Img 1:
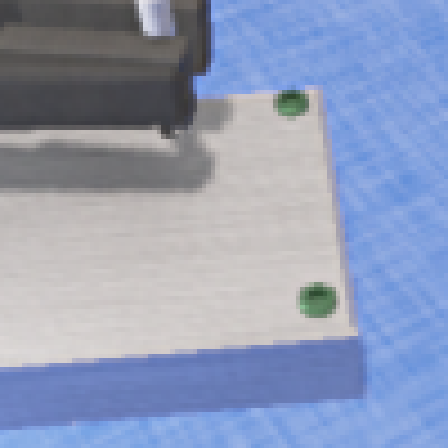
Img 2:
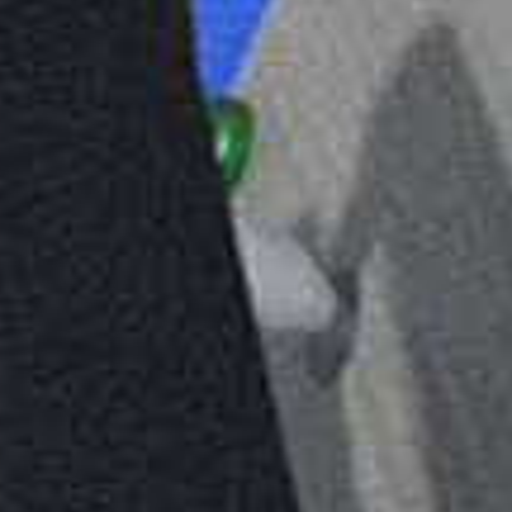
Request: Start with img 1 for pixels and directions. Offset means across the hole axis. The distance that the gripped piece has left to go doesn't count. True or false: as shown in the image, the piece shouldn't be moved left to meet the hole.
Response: False
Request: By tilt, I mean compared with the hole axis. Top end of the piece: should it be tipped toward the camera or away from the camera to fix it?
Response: away
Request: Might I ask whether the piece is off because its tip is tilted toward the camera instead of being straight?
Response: No
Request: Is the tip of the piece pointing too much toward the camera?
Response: No
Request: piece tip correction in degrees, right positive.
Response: -3
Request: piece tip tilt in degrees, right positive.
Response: 3
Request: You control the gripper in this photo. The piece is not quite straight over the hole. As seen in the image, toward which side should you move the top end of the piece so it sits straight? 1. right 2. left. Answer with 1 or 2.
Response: 1
